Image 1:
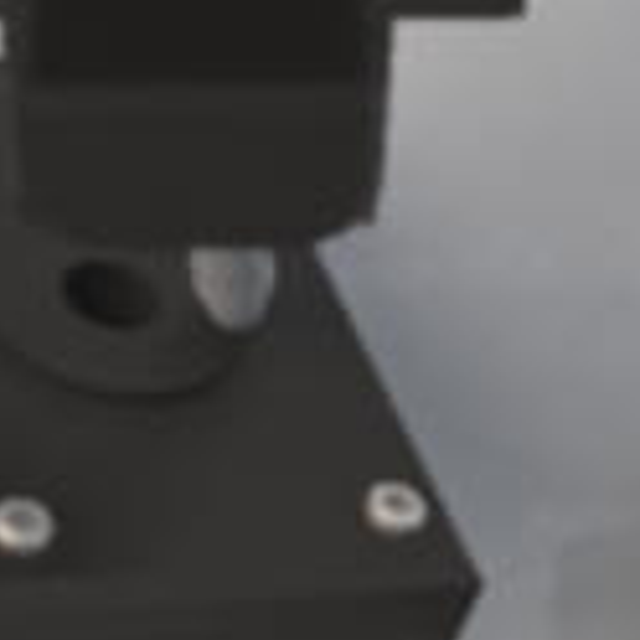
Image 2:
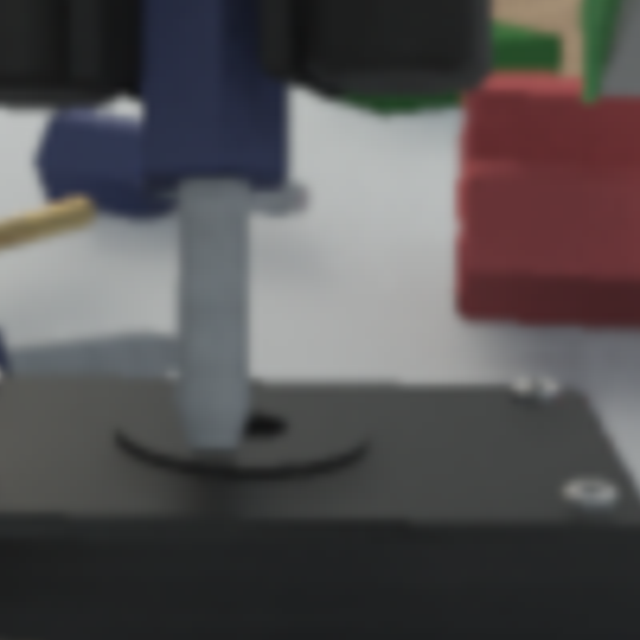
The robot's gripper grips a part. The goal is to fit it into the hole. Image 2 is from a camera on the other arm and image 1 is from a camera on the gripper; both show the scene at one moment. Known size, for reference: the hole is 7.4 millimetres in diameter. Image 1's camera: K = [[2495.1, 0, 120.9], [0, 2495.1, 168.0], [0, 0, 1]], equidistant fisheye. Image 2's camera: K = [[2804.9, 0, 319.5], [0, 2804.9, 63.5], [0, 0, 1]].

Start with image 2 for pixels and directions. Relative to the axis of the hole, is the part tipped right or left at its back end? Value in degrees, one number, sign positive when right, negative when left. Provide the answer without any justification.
-2.3
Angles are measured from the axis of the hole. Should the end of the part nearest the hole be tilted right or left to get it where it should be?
left
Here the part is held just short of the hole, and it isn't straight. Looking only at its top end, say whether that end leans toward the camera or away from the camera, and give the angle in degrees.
Away from the camera, 21.7°
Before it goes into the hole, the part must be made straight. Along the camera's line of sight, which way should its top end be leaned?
Toward the camera
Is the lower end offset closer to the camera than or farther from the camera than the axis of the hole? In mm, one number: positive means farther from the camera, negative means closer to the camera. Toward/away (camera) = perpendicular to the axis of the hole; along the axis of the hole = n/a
-9
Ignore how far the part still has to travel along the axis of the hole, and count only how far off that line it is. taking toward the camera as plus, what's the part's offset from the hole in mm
+9 mm
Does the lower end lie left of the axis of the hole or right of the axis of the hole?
Left
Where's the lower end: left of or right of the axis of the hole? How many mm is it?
2 mm left
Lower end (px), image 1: [238, 310]
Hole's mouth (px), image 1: [111, 294]
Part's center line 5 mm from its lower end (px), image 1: [231, 263]
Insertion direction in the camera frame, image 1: [-0.24, 0.77, 0.59]
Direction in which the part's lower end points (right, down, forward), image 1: [0.12, 0.71, 0.69]
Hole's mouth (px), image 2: [242, 425]
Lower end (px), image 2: [213, 449]
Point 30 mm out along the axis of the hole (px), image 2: [258, 56]
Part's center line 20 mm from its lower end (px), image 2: [214, 191]
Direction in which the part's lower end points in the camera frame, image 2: [0.00, 0.98, -0.20]
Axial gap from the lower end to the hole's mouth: 1 mm
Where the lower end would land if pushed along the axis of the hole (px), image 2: [212, 459]
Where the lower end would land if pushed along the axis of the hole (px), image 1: [235, 319]
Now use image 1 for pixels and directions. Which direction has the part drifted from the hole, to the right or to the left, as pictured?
It has drifted to the right.
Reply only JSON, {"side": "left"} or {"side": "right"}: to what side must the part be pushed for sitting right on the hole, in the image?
{"side": "left"}
